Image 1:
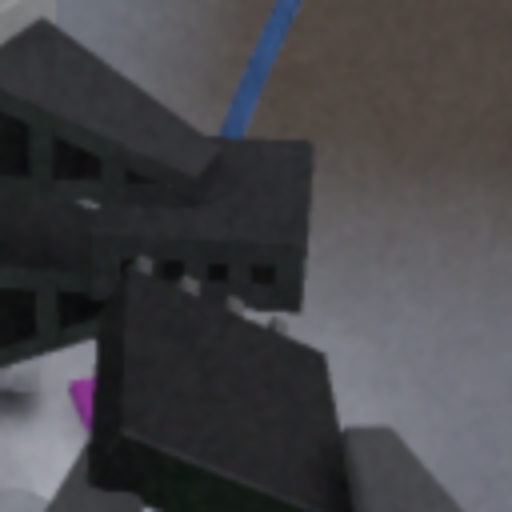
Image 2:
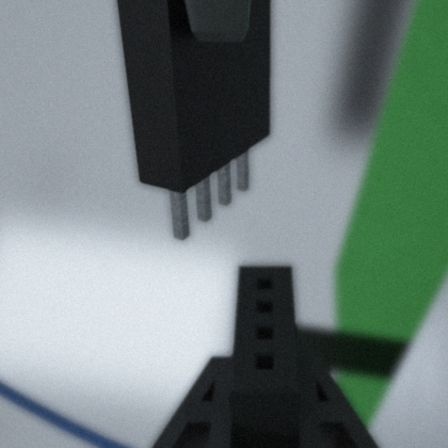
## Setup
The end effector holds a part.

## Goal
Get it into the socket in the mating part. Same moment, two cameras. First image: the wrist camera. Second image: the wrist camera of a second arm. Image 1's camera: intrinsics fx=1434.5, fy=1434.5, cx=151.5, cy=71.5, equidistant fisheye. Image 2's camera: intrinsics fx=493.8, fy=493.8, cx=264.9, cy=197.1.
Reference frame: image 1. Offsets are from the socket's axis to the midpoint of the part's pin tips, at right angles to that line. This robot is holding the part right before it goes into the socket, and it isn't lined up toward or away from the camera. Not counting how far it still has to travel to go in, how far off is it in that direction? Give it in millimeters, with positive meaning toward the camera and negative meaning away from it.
+7 mm
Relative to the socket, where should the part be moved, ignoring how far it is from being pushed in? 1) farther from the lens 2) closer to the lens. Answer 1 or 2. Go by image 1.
1
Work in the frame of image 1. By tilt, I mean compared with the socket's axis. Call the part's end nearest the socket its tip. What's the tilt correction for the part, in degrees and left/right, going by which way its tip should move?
8° right
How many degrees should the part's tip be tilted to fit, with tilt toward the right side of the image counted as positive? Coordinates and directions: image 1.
8°
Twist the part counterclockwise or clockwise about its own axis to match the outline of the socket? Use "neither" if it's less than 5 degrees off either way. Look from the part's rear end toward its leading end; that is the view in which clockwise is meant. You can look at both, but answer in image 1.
Counterclockwise
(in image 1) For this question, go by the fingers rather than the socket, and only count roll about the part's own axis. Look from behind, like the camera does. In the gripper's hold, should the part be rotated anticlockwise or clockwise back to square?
It should be rotated anticlockwise by 27 degrees.
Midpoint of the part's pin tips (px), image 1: (210, 294)
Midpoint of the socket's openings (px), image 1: (195, 273)
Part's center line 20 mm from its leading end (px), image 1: (217, 402)
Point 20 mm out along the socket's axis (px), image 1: (173, 363)
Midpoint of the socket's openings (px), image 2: (265, 318)
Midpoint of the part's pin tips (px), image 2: (215, 211)
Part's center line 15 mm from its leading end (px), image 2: (209, 102)
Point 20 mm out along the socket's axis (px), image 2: (265, 209)
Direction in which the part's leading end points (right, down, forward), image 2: [0.00, 0.90, 0.44]
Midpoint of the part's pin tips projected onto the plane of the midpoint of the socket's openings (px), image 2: (221, 302)
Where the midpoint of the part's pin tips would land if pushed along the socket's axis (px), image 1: (226, 221)
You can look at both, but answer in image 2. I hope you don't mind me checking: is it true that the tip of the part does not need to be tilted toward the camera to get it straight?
Yes
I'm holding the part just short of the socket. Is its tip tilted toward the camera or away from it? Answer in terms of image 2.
Toward the camera.
